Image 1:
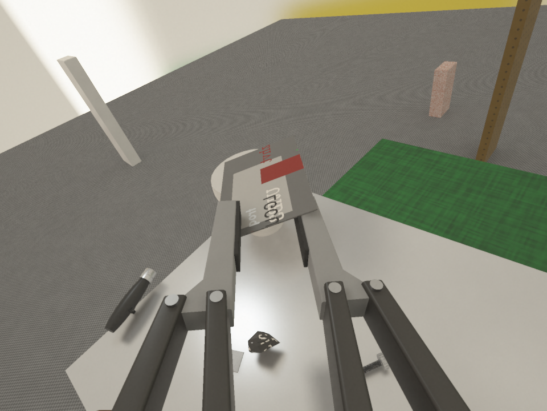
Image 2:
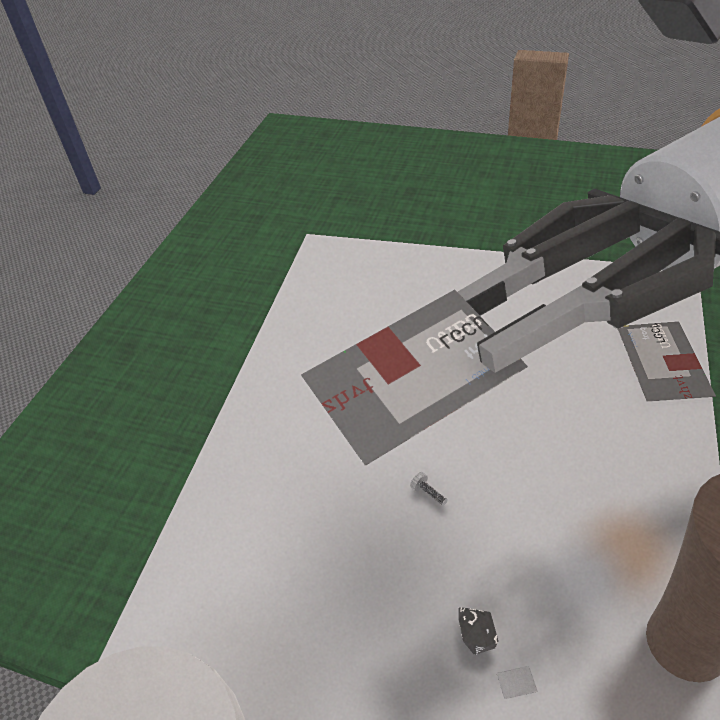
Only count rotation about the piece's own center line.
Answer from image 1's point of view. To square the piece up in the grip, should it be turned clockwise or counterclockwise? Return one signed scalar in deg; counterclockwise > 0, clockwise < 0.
-21
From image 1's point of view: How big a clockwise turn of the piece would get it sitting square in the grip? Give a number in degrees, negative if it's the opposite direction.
21
